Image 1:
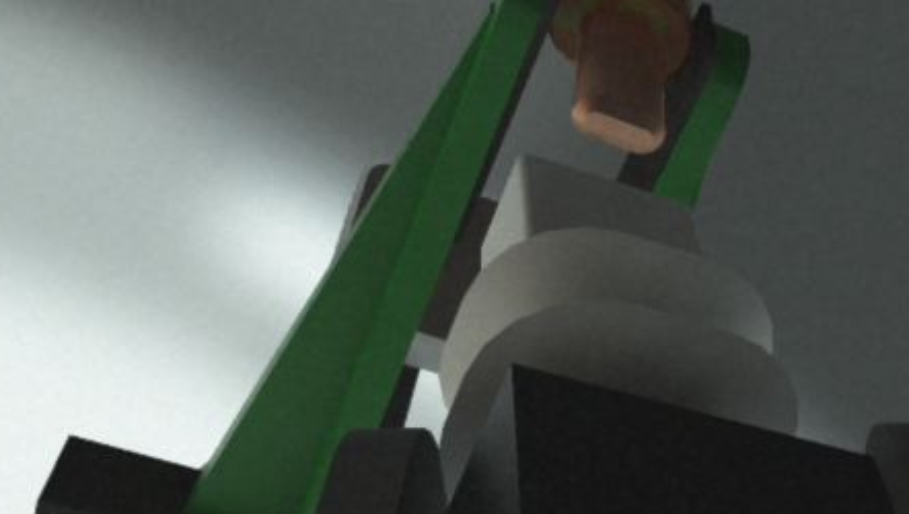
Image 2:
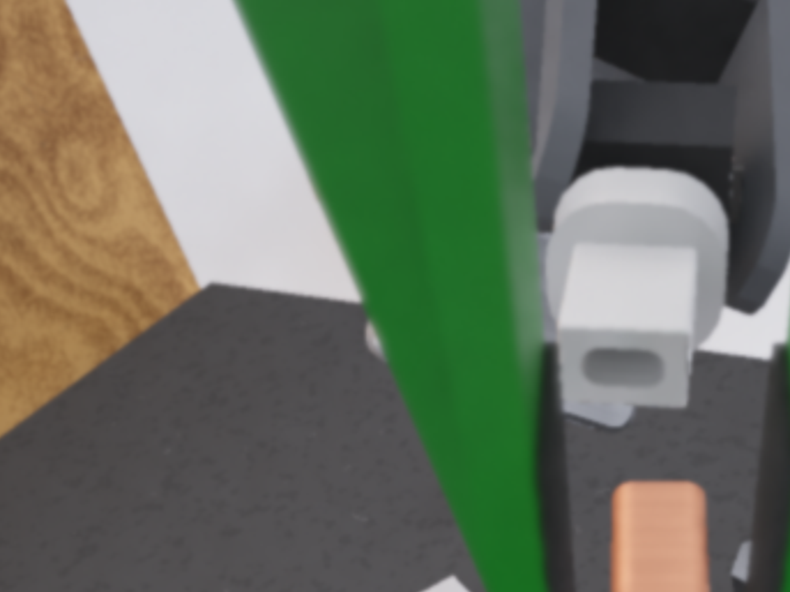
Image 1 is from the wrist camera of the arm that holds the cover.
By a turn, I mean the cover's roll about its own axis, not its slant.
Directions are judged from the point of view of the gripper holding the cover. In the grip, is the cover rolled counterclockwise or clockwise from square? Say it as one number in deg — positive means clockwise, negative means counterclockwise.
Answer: 24

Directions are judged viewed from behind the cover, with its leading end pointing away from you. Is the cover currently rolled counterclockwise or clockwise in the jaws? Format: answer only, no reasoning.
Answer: Clockwise

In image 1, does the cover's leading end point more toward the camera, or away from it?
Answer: Away
